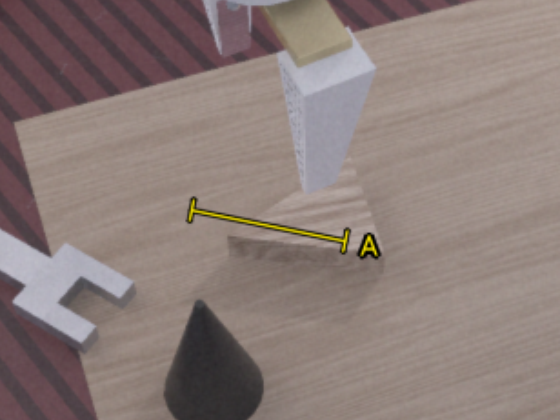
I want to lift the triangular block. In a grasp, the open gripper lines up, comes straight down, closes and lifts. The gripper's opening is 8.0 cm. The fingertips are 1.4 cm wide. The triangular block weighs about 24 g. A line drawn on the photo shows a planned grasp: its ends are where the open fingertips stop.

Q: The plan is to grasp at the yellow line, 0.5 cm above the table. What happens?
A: A finger hits the triangular block on the way in.
